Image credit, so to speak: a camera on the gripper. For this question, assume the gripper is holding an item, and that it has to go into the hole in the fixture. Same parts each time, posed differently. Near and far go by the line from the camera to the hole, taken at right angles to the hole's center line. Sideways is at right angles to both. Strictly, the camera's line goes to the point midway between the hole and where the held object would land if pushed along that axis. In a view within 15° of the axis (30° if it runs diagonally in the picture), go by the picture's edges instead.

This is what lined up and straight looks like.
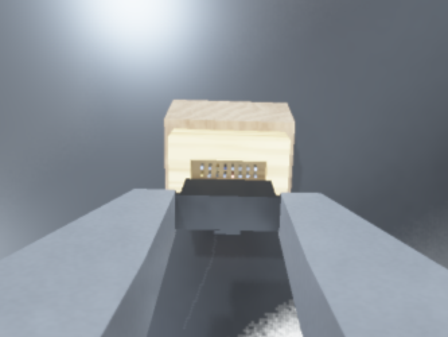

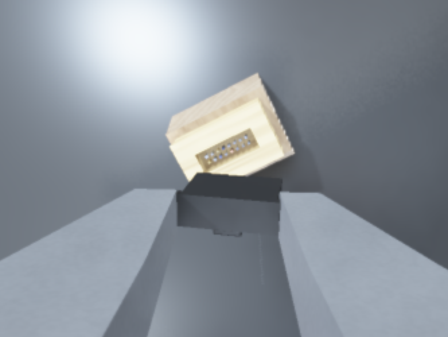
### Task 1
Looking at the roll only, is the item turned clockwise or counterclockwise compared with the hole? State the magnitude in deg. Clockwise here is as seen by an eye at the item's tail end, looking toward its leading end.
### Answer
Clockwise, 28.5°
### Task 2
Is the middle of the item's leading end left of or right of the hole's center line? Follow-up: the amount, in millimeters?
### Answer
Right, 5.2 mm
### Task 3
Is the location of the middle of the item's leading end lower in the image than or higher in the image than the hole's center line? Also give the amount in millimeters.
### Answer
Higher, 2.2 mm
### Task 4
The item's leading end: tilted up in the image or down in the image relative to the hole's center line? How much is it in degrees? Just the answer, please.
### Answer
Up, 4.4°
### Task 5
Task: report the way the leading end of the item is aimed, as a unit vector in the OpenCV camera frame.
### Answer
[0.15, -0.38, 0.91]

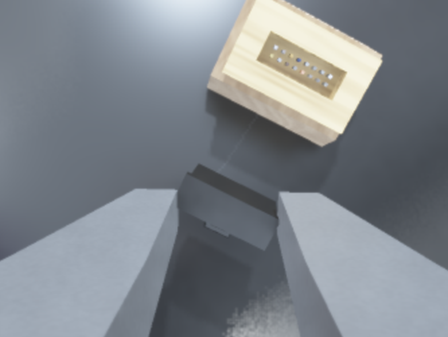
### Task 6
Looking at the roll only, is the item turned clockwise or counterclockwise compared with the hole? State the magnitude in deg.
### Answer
Counterclockwise, 0.1°
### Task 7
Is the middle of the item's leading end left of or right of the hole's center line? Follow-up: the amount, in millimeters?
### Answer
Left, 15.9 mm
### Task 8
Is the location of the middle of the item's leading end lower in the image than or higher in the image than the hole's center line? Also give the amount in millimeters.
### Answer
Lower, 27.5 mm
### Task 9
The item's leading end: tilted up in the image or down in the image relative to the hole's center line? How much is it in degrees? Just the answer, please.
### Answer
Down, 1.3°
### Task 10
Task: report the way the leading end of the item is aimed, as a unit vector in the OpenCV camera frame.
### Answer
[0.04, -0.25, 0.97]

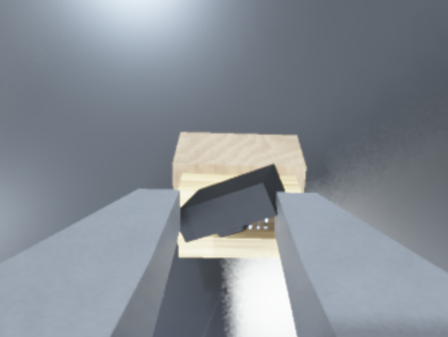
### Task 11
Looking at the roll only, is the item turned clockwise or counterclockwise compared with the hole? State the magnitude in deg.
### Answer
Counterclockwise, 25.5°
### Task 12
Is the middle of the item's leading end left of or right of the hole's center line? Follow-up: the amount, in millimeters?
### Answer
Right, 0.8 mm
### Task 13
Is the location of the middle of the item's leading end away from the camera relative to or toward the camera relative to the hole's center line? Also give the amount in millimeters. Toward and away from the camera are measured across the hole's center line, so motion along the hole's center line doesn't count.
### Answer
Toward, 14.2 mm
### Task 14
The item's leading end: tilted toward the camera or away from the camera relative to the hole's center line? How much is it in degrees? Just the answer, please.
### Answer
Away, 0.5°
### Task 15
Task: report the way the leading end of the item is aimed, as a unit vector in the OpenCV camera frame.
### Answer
[0.25, -0.36, 0.90]

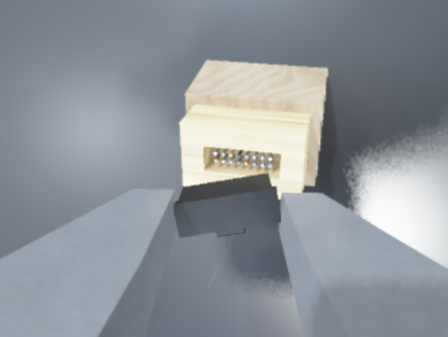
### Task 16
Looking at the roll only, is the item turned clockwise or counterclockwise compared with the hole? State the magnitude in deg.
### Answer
Counterclockwise, 10.8°
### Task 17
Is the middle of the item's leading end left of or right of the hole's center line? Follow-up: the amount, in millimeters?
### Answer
Right, 0.1 mm
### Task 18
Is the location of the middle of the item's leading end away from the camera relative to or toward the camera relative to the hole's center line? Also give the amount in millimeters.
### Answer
Away, 0.2 mm
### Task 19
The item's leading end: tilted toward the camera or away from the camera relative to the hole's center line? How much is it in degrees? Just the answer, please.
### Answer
Away, 17.9°
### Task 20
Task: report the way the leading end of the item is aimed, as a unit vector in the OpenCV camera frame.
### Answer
[-0.03, -0.29, 0.96]

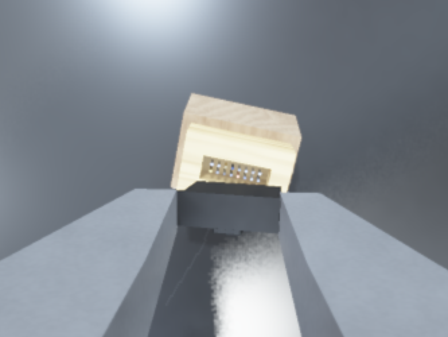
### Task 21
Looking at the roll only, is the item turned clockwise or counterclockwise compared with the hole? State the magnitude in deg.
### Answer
Counterclockwise, 10.3°
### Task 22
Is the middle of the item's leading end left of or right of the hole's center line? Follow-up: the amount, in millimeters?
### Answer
Right, 0.8 mm
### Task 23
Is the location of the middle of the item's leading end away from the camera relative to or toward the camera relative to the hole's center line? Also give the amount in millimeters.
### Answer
Toward, 2.9 mm
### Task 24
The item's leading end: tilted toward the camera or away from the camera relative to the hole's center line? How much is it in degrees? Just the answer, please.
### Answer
Away, 6.8°
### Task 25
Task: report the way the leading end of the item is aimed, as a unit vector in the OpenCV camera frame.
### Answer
[0.14, -0.21, 0.97]

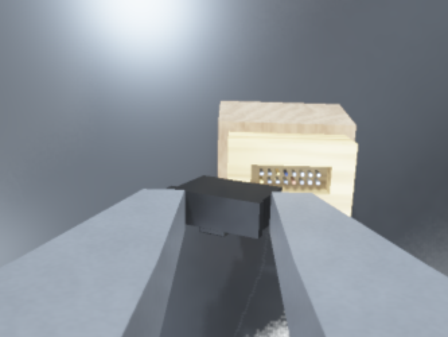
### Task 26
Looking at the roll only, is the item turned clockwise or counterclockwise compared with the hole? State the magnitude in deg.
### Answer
0.0°
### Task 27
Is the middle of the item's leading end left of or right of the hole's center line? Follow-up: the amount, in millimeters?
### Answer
Left, 11.9 mm
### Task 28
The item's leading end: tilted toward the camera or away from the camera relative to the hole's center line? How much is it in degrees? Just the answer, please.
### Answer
Away, 8.2°
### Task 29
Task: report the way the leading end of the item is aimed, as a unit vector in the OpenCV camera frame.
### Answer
[0.41, -0.25, 0.88]

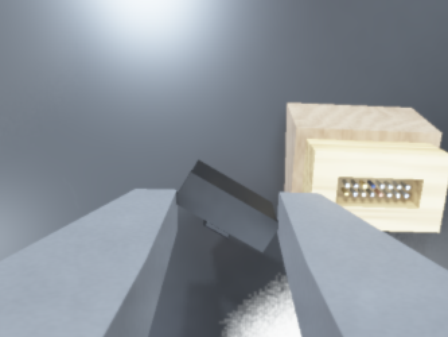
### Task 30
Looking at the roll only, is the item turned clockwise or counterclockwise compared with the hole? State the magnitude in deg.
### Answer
Clockwise, 29.0°
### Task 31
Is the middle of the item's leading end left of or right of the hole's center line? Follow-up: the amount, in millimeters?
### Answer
Left, 30.4 mm
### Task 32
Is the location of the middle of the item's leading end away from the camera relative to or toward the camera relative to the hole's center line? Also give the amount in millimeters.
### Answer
Toward, 15.7 mm
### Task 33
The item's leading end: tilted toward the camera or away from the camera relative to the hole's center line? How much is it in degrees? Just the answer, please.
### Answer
Away, 1.6°
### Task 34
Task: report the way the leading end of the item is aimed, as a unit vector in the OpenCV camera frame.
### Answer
[-0.03, -0.29, 0.96]
